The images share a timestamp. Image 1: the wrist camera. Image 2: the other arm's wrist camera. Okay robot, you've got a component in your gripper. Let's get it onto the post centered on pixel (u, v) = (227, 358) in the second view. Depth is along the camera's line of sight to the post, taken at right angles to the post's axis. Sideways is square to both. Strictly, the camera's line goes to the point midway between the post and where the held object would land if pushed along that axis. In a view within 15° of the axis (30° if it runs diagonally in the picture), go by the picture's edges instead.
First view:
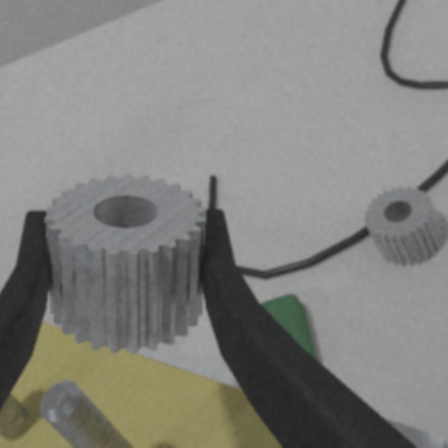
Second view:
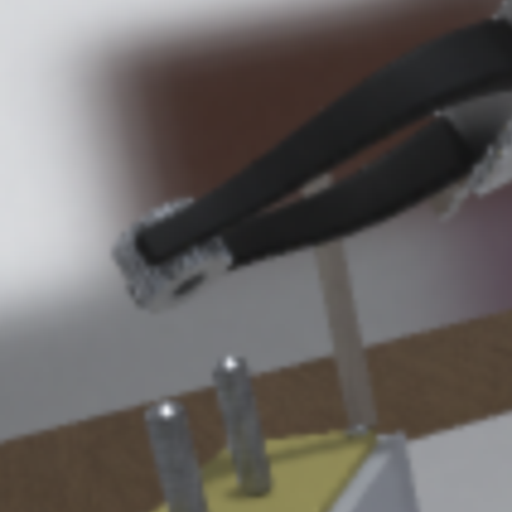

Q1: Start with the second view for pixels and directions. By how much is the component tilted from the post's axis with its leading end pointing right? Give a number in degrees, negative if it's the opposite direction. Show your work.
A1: Leading end at (189, 285)
10 mm back along its center line: (169, 253)
If it were straight, that would be at (181, 246)
The difference has a component of 13.4 px left
At about 3.94 px/mm, that's 13.4 / 3.94 = 3.4 mm
Its rear end leans asin(3.4 / 10) = 20° that way, so its leading end points right
Answer: +20

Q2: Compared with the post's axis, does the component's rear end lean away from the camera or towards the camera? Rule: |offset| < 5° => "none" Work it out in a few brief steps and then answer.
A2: If it were straight, the component would be seen about 84° from end-on
It's seen about 106° from end-on
Its rear end leans 106 - 84 = 22° away from the camera, so its leading end points towards the camera
Answer: away

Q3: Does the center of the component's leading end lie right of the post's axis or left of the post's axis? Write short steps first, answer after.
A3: Leading end at (189, 285), post at (227, 358)
Gap along the axis ≈ 16.6 mm
Pushed straight on, it lands at (203, 348)
Its miss has a component of 21.7 px left
Scale that way ≈ 4.07 px/mm
Offset = 21.7 / 4.07 = 5.3 mm
Answer: left

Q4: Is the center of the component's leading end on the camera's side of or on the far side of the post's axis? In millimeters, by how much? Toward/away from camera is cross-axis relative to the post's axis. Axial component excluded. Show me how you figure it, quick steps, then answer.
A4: The second view: leading end at (189, 285), post at (227, 358)
The first view: leading end at (126, 304), post at (55, 396)
Let g be the gap along the axis, d the offset away from the second view's camera, and s the offset to the right in the second view
s ≈ -5.3 mm
In the second view it looks 20.2 mm out along the axis: 0.98 g + 0.18 d = 20.2
In the first view it looks 2.0 mm out along the axis: 0.71 g - 0.54 d - 0.46 s = 2.0
Solving: g = 16.5 mm, d = 22.5 mm
Answer: far side, 22.5 mm
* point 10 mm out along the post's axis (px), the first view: (28, 367)
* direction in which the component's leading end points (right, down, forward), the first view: [0.01, 0.92, 0.38]
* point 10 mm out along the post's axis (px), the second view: (218, 317)
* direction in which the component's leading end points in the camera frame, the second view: [0.56, 0.82, -0.10]
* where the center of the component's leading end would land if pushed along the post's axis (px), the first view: (168, 358)

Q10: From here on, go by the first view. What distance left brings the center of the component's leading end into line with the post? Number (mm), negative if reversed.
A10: +19.5

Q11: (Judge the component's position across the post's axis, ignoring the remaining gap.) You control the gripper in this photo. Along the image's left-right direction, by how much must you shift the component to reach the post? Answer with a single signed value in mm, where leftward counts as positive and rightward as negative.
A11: +19.5 mm

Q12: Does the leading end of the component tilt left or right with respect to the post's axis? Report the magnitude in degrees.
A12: left, 30°

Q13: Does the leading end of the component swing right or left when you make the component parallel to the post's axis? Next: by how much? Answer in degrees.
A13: right, 30°
